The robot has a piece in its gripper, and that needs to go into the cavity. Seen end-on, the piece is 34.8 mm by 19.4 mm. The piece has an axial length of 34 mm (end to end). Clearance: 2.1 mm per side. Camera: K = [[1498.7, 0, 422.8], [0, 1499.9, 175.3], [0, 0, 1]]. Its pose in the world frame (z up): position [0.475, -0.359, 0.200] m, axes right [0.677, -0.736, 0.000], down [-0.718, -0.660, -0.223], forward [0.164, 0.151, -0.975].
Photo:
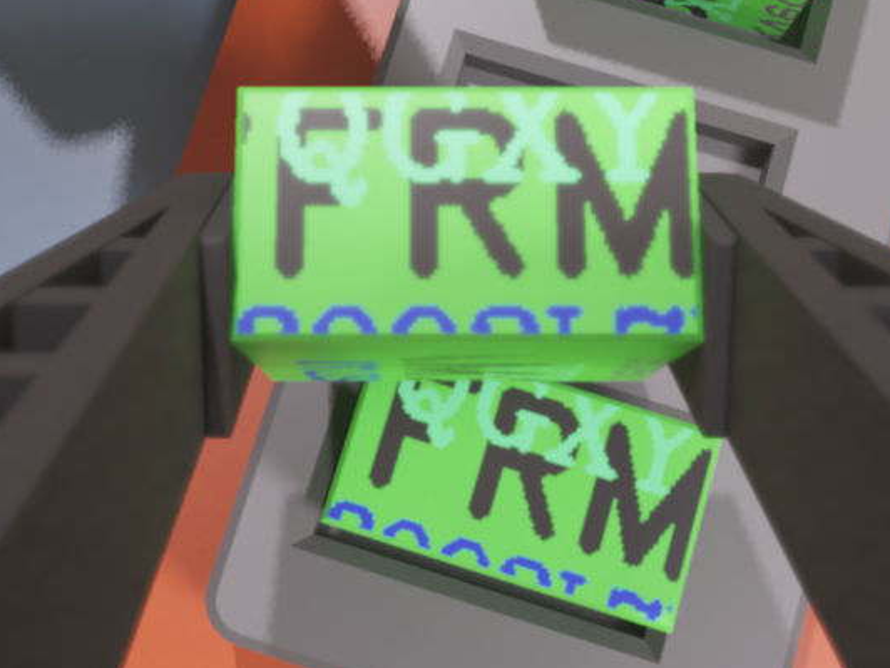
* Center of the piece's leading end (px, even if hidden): (456, 280)
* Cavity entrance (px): (594, 185)
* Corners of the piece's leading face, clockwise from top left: (284, 187), (628, 187), (634, 375), (280, 375)
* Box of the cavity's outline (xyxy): [407, 48, 778, 329]
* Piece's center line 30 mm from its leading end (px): (465, 220)
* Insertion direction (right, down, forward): [0.00, 0.22, 0.97]
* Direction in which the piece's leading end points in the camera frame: [0.00, 0.22, 0.97]
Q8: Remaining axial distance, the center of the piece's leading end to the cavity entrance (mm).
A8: Unclear when looking along the axis: probably 20 to 39 mm. A look from the side would help.
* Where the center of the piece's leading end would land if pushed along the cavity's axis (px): (451, 320)
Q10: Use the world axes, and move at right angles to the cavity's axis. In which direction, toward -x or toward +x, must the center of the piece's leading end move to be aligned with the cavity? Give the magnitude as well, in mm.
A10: +x, 23.4 mm
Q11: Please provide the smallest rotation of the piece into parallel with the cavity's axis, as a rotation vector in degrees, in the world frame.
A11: [0, 0, 0]
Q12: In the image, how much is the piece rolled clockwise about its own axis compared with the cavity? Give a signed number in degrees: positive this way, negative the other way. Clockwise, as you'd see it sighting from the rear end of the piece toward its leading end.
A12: -17
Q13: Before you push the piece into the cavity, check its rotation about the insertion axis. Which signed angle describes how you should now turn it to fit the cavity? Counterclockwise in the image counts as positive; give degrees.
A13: -17°
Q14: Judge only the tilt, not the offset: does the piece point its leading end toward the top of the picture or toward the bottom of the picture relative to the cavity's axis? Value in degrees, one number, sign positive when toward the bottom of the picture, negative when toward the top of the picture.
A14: 0
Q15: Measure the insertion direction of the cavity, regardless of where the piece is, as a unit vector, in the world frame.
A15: [0.00, 0.00, -1.00]
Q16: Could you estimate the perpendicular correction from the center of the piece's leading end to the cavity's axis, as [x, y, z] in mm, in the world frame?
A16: [23.4, -1.7, 0.0]
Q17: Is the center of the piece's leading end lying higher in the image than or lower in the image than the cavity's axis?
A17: Lower
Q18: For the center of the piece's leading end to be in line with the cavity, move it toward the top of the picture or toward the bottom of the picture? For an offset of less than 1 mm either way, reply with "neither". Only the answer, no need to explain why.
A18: Up
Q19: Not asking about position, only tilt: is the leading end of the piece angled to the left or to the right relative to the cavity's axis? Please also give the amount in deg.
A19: 0 degrees
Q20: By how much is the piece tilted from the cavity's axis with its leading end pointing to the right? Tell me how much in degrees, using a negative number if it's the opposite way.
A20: 0
